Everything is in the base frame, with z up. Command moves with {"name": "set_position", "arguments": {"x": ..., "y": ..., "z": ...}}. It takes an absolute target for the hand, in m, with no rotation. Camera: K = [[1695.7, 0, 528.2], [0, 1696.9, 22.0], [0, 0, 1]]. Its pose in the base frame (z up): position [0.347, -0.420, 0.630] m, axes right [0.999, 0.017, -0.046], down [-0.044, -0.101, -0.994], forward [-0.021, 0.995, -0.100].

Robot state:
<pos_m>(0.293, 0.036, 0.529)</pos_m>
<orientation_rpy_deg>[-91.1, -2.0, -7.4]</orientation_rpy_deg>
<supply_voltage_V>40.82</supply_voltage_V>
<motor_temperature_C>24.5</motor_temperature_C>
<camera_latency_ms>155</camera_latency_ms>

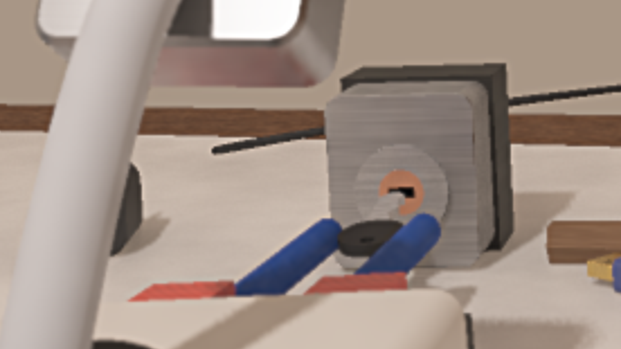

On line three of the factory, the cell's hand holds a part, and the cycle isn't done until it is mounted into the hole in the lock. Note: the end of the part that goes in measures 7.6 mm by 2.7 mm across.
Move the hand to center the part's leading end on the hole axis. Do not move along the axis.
{"name": "set_position", "arguments": {"x": 0.292, "y": 0.036, "z": 0.528}}
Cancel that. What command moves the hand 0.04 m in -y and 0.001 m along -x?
{"name": "set_position", "arguments": {"x": 0.292, "y": -0.004, "z": 0.529}}
